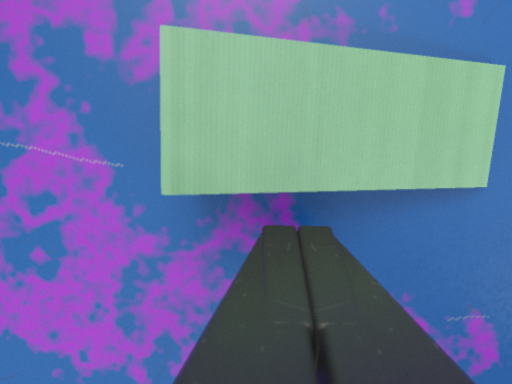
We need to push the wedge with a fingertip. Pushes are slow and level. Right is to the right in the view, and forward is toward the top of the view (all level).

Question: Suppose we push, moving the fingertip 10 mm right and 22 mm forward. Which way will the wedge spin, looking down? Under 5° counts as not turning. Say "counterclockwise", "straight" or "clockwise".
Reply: counterclockwise

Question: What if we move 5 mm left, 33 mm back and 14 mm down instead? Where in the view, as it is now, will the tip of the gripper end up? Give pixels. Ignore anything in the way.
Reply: (273, 330)
